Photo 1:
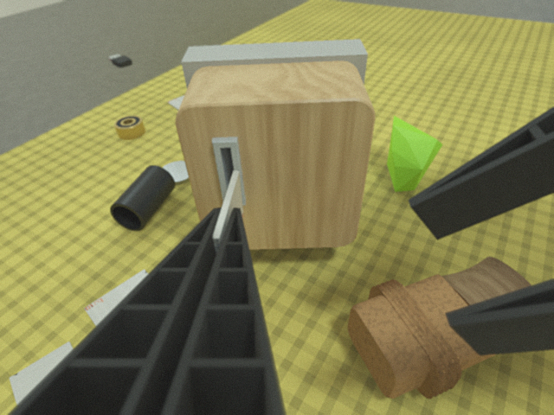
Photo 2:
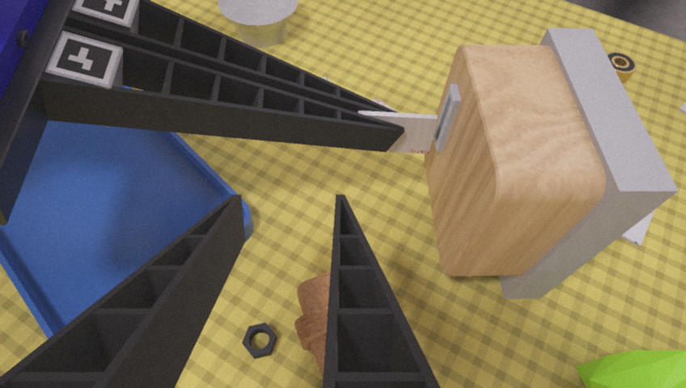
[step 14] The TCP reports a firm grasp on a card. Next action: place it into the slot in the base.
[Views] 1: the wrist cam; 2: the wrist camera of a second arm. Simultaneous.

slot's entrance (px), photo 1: [229, 176]
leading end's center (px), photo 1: [239, 194]
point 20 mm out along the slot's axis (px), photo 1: [224, 211]
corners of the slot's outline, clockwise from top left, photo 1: [219, 147], [230, 147], [238, 201], [229, 201]
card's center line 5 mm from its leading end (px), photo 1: [236, 203]
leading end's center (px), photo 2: [433, 135]
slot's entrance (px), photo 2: [442, 119]
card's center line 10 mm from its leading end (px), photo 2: [409, 134]
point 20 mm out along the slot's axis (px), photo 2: [394, 119]
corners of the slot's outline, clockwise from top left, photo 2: [449, 93], [451, 100], [436, 143], [435, 136]
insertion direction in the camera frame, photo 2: [1.00, -0.01, 0.05]
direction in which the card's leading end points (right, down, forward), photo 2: [1.00, 0.07, -0.07]
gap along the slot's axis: 3 mm
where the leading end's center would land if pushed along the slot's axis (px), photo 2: [440, 135]
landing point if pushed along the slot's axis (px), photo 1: [239, 189]
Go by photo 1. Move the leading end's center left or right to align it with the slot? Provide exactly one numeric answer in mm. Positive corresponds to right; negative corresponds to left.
-4
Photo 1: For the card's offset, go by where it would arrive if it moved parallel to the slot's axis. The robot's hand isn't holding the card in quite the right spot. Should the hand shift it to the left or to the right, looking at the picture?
It should shift it to the left.
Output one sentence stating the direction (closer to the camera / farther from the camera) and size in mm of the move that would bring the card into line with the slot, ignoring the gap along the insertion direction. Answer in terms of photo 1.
Move it 6 mm closer to the camera.
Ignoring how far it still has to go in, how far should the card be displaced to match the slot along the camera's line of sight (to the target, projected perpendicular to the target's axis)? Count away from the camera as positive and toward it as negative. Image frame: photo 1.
-6 mm
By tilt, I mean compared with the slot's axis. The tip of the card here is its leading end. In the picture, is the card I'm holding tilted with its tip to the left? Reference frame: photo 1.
No
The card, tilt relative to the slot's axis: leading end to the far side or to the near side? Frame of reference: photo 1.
near side
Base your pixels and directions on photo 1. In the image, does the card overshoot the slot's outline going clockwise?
Yes.
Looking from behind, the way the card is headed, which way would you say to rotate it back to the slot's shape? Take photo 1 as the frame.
Counterclockwise.
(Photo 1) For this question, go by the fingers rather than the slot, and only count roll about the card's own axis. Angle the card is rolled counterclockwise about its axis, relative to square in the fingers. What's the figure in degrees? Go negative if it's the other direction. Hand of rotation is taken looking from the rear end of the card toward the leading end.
0
